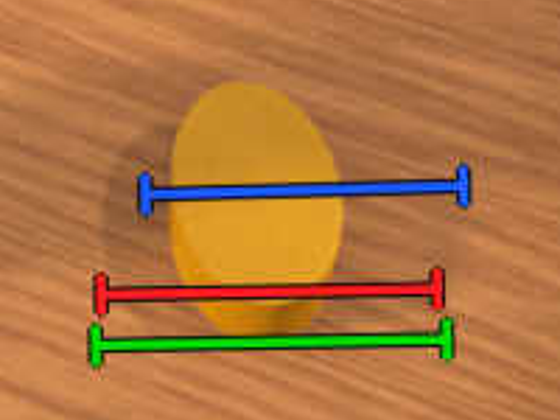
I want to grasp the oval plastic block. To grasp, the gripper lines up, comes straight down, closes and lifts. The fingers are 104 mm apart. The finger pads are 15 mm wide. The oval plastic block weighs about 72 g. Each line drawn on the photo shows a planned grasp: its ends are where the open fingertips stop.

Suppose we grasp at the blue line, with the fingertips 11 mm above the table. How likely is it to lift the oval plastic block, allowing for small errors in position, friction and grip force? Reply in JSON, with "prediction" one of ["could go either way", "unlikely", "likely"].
{"prediction": "likely"}
